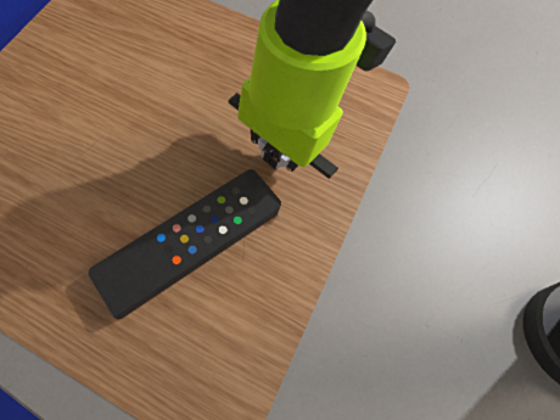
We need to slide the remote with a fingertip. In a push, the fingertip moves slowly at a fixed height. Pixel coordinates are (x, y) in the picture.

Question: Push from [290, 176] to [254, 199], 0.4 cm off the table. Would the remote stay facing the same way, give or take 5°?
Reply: Yes
